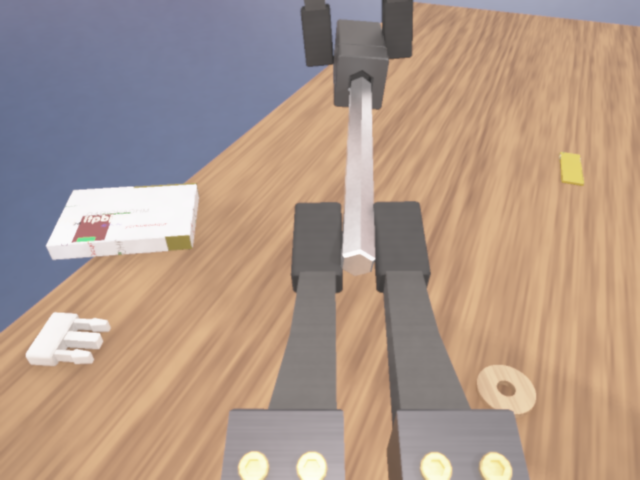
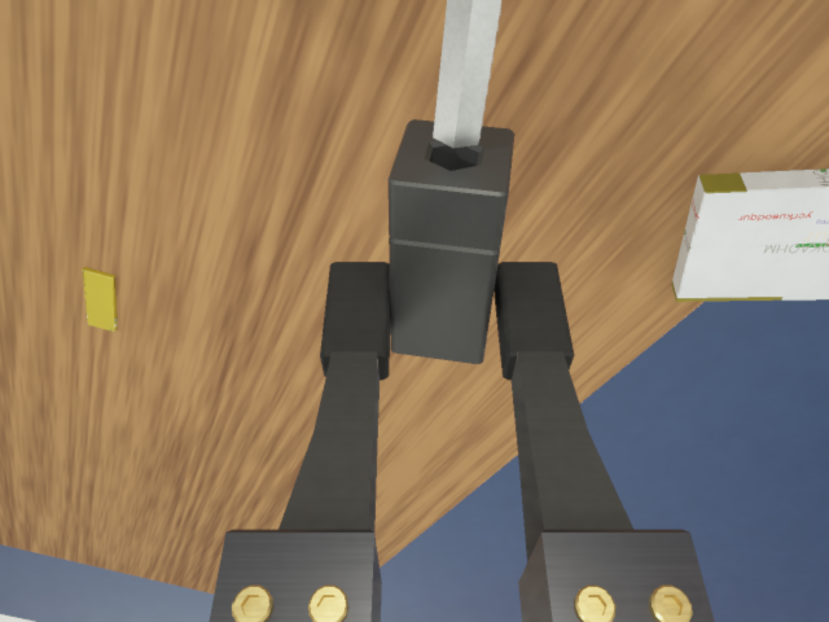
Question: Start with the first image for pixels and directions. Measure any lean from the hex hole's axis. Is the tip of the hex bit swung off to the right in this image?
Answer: Yes.
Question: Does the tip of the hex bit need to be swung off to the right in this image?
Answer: No.
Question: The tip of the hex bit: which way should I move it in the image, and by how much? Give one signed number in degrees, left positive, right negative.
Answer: 3°
